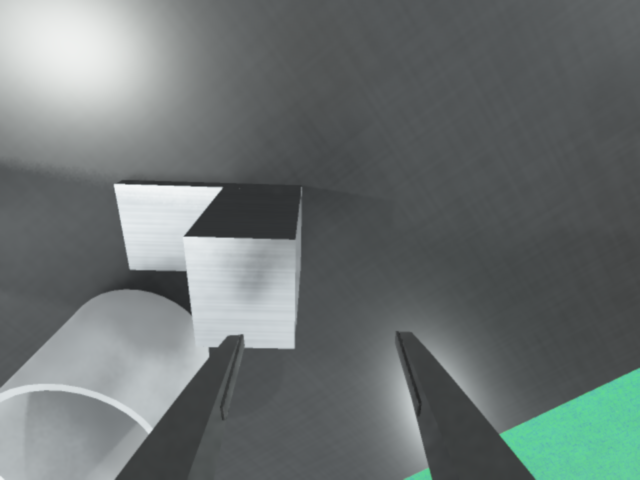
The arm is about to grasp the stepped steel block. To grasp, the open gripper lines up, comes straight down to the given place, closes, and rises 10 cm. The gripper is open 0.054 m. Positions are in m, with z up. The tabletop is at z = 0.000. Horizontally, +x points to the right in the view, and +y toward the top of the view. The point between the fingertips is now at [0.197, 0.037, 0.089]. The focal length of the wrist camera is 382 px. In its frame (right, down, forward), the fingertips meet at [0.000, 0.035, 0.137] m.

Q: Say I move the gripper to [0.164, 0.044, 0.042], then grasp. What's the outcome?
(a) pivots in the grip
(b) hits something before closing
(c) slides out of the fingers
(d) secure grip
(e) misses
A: d

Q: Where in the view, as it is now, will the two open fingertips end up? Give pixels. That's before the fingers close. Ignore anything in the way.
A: [188, 262] and [306, 259]

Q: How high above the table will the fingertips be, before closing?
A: 0.042 m
